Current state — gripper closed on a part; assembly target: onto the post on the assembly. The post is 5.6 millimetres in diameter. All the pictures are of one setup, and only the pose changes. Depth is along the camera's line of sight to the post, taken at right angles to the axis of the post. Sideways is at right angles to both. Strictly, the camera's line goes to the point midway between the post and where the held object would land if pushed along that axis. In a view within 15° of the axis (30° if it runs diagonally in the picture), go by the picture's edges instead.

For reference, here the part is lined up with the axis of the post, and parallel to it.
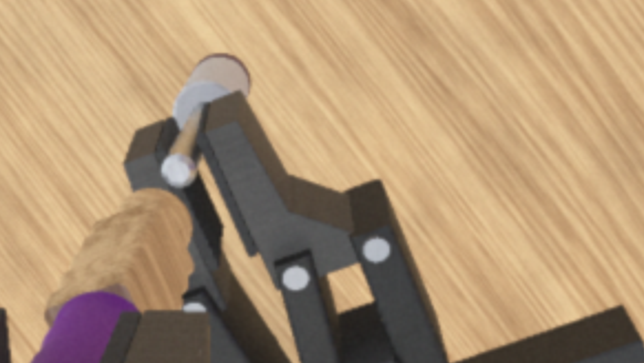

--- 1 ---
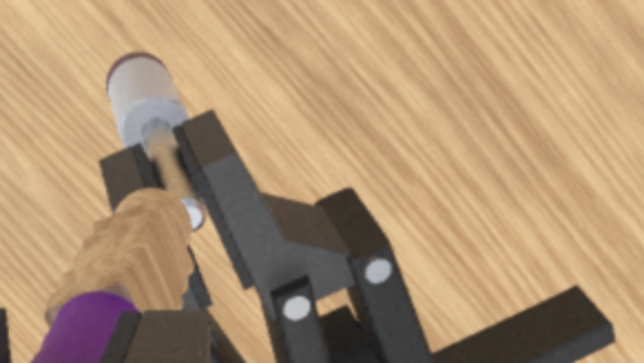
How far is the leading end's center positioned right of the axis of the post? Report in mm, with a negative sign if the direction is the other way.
-5.2

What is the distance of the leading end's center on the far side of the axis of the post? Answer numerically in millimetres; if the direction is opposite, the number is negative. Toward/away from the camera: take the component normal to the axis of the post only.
-4.8

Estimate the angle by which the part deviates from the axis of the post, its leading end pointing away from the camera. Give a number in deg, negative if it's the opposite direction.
8.6
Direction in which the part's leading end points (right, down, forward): [0.03, -0.37, 0.93]

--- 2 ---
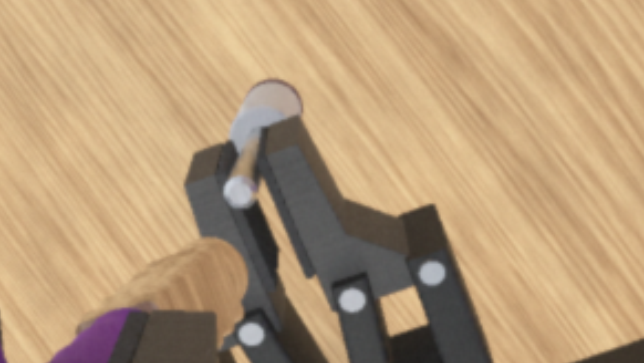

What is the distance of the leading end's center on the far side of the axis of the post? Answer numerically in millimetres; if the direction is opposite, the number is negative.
3.6

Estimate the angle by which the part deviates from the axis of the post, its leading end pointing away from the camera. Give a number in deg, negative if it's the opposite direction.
3.6
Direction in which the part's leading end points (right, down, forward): [0.16, -0.24, 0.96]

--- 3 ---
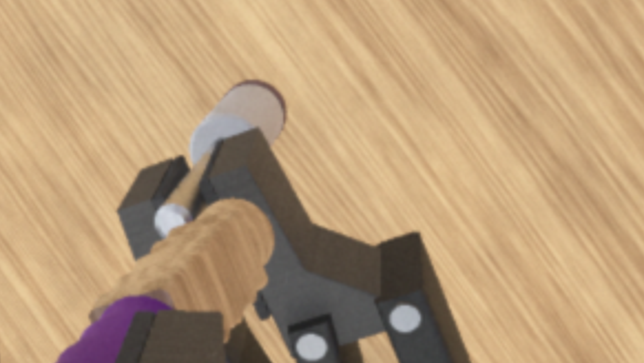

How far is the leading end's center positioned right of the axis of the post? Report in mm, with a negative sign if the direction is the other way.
8.3
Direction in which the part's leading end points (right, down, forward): [0.21, -0.34, 0.91]

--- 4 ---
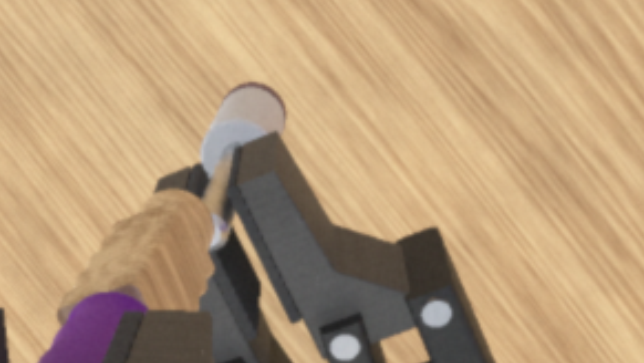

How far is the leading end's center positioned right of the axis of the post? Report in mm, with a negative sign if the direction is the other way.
-4.5
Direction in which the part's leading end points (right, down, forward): [0.08, -0.37, 0.93]

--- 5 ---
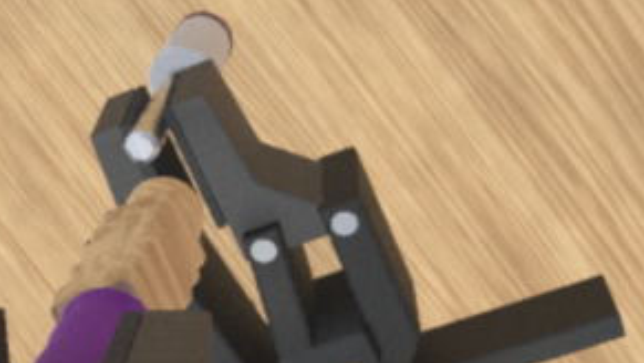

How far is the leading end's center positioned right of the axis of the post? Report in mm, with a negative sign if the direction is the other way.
7.5

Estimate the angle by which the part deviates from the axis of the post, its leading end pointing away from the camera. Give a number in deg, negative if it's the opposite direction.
2.2
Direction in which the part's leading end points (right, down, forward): [0.06, -0.40, 0.91]

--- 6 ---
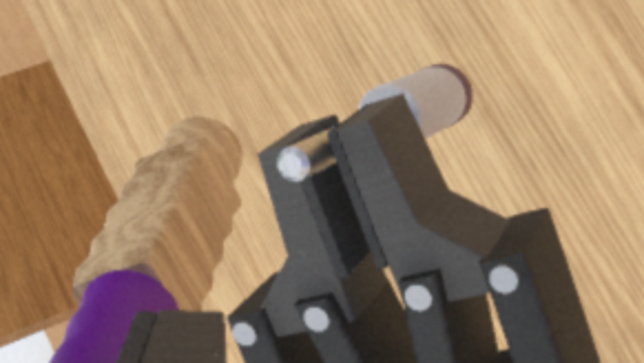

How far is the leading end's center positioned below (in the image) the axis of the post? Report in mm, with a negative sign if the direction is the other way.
-6.7

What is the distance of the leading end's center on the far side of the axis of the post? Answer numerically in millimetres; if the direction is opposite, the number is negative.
-2.8

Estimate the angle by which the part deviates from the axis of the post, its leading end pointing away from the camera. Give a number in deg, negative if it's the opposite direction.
10.0
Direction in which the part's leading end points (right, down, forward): [0.13, -0.56, 0.82]

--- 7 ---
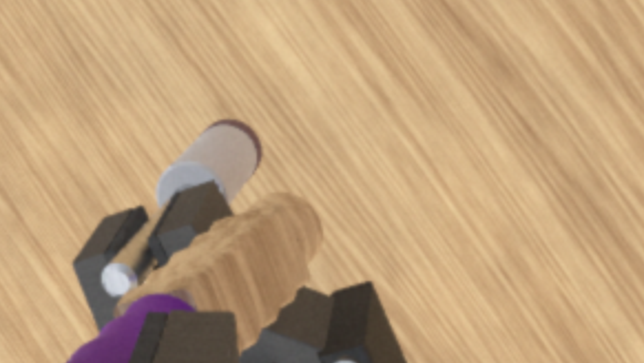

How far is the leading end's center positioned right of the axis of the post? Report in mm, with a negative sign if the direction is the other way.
25.5

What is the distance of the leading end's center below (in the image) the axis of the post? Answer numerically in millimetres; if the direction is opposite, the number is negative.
-10.8
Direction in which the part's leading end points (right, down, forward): [0.33, -0.36, 0.87]
